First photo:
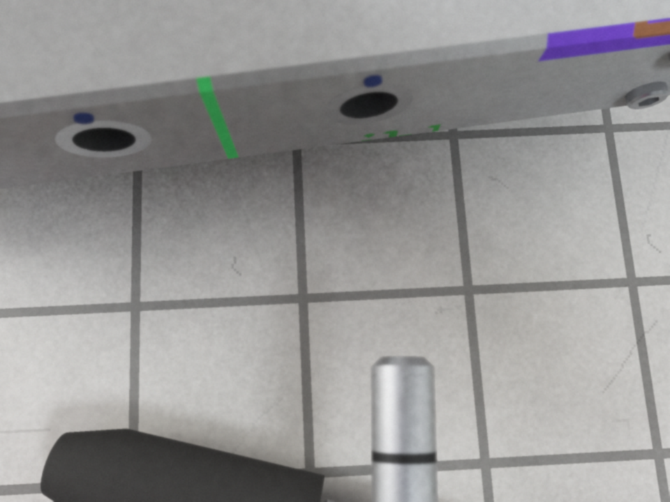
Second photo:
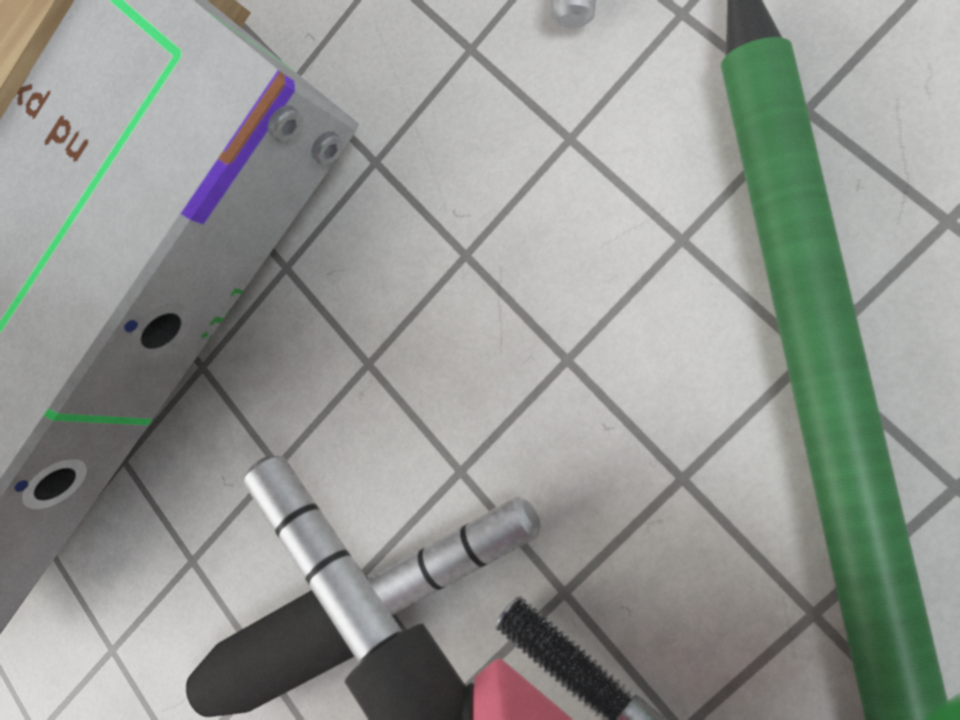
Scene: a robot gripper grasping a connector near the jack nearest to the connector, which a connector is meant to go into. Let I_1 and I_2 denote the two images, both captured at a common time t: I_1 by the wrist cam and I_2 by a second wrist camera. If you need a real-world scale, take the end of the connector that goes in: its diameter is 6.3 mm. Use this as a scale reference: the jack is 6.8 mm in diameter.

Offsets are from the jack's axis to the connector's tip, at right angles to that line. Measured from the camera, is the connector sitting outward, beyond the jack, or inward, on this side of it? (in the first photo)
Inward

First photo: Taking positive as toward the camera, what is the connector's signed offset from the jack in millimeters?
+3.0 mm

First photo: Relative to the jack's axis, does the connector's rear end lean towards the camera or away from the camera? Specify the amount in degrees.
Towards, 2°

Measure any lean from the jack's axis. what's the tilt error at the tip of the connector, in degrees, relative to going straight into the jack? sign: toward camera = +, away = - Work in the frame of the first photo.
-2°

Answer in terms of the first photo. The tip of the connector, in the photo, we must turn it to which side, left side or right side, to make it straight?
left

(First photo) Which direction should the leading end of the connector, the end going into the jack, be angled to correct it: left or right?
left
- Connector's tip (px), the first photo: [402, 357]
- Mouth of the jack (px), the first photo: [368, 105]
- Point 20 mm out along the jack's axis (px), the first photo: [397, 274]
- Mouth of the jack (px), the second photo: [161, 330]
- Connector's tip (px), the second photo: [261, 466]
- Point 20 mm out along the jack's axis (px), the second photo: [241, 417]
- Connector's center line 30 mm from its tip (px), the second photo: [385, 653]
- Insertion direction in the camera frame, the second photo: [-0.69, -0.62, 0.37]
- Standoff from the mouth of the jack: 28.9 mm
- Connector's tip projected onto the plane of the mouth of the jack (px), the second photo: [142, 335]
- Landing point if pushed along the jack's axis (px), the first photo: [358, 95]

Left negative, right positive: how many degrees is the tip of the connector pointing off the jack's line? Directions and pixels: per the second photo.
8°

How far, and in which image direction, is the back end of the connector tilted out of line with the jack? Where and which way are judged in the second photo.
8° to the left
